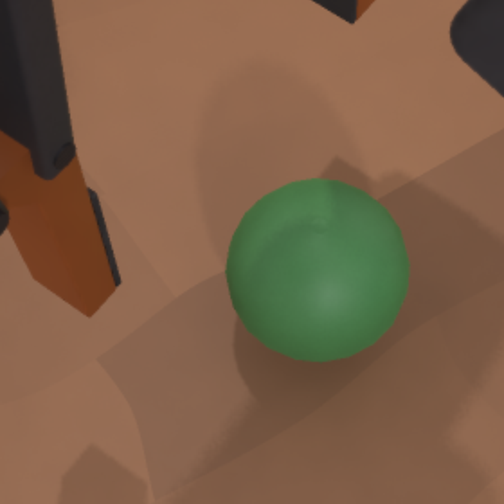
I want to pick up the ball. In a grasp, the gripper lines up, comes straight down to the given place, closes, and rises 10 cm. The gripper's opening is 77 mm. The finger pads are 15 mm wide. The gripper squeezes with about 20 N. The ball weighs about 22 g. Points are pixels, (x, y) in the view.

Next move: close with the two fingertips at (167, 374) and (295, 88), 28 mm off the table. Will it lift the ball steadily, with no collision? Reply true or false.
false
